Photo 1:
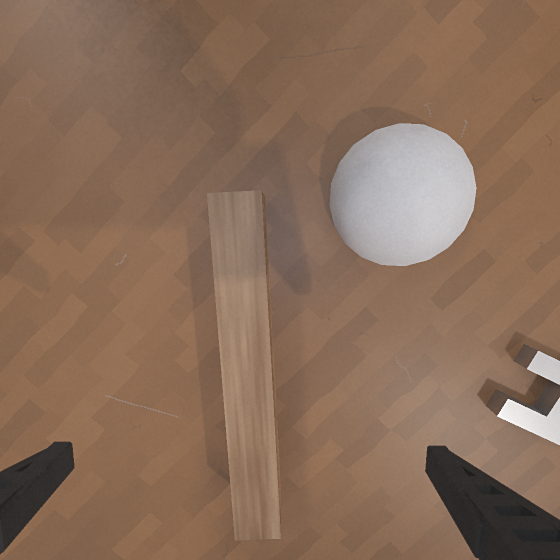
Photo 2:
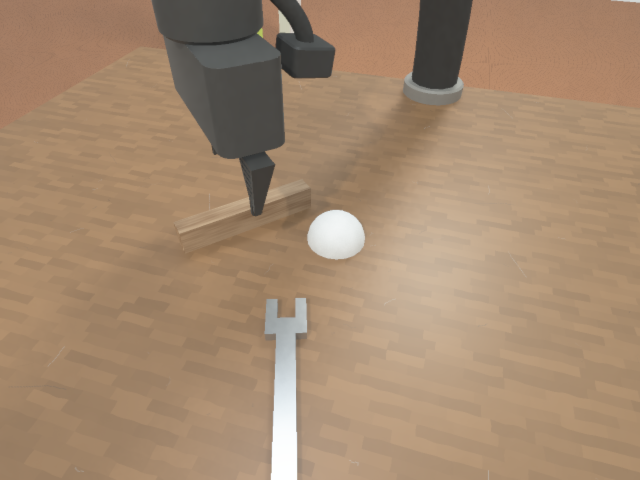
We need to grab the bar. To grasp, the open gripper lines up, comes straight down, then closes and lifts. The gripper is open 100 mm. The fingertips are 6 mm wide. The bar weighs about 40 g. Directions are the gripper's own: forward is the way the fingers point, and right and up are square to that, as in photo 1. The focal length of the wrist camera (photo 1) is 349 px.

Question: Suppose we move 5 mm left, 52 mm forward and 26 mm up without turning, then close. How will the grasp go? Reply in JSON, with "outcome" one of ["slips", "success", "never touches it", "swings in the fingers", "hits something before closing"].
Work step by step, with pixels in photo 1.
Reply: Open fingertips: (128, 318) and (367, 320)
Their height above the table: 7 mm
Way in: clear.
The fingers overlap it by 18 mm from their tips.
Width at the pads: 18 mm
Once gripped, the pads press on it head-on.
Weight: about 40 g
Center of mass: (250, 366), 19 mm horizontally from the middle of where it's gripped
The pads can hold that.
Answer: {"outcome": "success"}

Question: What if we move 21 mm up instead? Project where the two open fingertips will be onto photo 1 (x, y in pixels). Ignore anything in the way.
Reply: (67, 384) and (431, 387)

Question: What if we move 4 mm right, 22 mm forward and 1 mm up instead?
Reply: (124, 410) and (412, 412)
